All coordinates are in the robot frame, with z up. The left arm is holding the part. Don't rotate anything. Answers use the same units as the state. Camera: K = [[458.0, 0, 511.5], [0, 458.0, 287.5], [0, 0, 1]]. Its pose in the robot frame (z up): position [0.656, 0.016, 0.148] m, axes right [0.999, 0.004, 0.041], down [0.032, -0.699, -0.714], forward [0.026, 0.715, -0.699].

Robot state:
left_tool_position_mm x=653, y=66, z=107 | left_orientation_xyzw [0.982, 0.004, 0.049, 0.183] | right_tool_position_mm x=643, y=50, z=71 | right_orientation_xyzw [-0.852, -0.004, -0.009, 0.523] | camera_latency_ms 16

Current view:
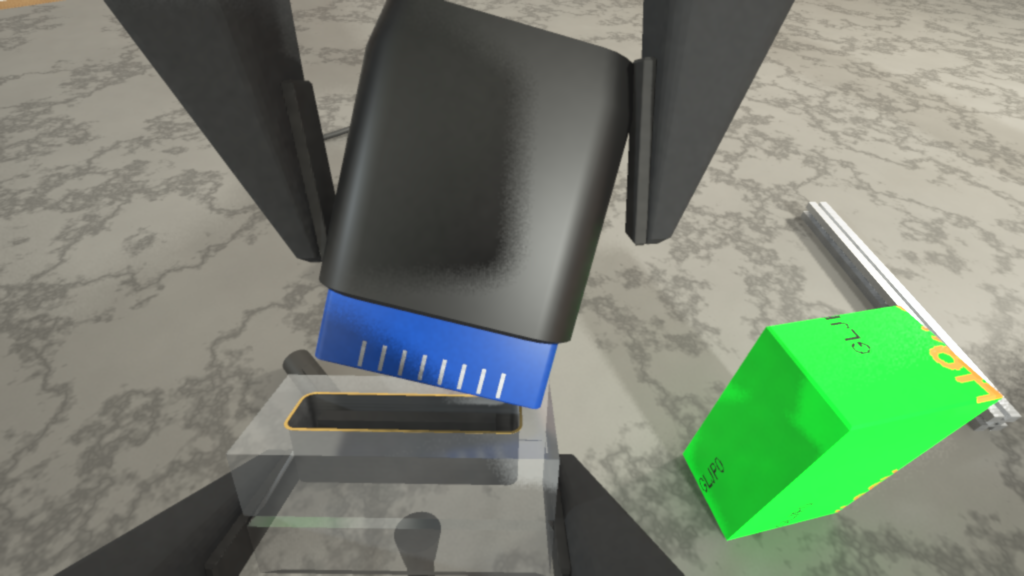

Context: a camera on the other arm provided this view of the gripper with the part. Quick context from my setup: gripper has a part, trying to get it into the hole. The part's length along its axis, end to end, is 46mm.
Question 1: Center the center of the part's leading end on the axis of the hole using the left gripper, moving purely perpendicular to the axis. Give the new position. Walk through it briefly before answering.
Now at x=653, y=66, z=107
Move by x=-3, y=-1, z=0
x: 653 - 3 = 650
y: 66 - 1 = 65
z: 107 + 0 = 107
So: x=650, y=65, z=107

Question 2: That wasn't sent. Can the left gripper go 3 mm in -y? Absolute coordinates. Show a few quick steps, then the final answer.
Now at x=653, y=66, z=107
Move by x=0, y=-3, z=0
x: 653 + 0 = 653
y: 66 - 3 = 63
z: 107 + 0 = 107
So: x=653, y=63, z=107
